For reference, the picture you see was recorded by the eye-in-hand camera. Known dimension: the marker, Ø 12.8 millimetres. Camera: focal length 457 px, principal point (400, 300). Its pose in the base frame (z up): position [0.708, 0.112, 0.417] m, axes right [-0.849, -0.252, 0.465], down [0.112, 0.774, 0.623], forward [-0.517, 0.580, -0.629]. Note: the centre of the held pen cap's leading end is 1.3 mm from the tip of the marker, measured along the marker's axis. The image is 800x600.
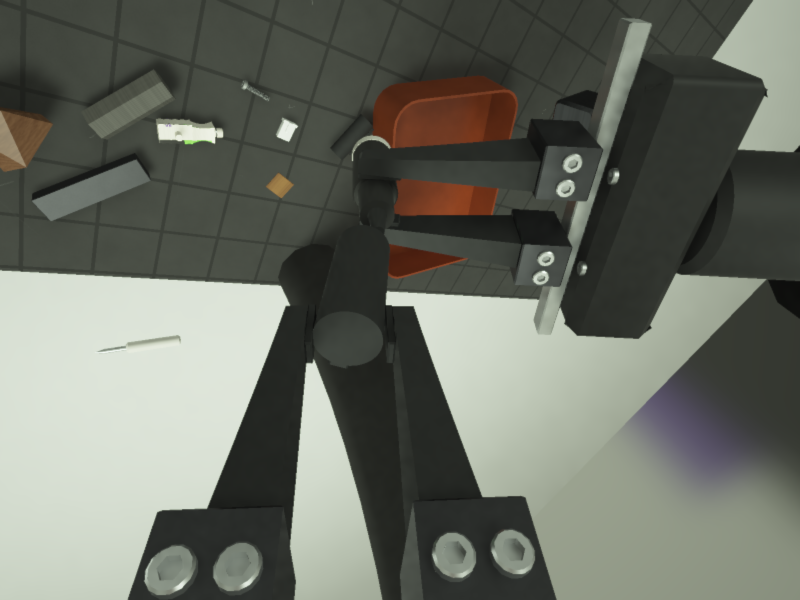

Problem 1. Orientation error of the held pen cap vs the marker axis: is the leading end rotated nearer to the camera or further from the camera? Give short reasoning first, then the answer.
If it were straight, the held pen cap would be seen about 33° from end-on
It's seen about 30° from end-on
Its rear end leans 33 - 30 = 3° nearer to the camera, so its leading end points further from the camera
=> Further
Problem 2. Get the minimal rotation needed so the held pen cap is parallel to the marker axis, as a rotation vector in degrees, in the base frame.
[-2, -6, 1]
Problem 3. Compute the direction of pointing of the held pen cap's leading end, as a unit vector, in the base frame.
[-0.50, 0.02, -0.86]
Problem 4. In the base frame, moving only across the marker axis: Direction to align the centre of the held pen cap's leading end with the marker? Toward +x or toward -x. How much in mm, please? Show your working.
Move to the right ≈ 5.1 mm, along [-0.88, -0.26, 0.39]
Move further from the camera ≈ -5.0 mm, along [-0.25, 0.97, 0.09]
x: 5.1 × -0.88 + -5.0 × -0.25 = -3.2 mm
=> -x, 3.2 mm
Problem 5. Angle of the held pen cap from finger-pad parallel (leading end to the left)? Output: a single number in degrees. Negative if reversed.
-6
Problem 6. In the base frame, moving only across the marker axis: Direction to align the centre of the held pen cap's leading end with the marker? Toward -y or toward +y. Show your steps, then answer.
Move to the right ≈ 5.1 mm, along [-0.88, -0.26, 0.39]
Move further from the camera ≈ -5.0 mm, along [-0.25, 0.97, 0.09]
y: 5.1 × -0.26 + -5.0 × 0.97 = -6.2 mm
=> -y
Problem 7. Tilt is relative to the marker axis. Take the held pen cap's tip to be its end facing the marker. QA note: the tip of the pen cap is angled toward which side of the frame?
Right
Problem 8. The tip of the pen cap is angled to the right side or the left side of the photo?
It is angled to the right side.
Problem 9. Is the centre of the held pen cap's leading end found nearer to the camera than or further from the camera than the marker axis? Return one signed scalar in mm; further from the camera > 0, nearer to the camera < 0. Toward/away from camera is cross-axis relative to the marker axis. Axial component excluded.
5.0
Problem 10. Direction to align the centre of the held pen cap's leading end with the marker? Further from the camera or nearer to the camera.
Nearer
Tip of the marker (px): (378, 232)
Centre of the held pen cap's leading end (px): (363, 248)
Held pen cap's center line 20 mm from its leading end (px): (357, 283)
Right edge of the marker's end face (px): (384, 231)
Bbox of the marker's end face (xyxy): [372, 226, 384, 237]
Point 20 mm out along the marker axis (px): (381, 269)
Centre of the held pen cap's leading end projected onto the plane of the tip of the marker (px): (363, 246)
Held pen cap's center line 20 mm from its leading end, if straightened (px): (364, 287)
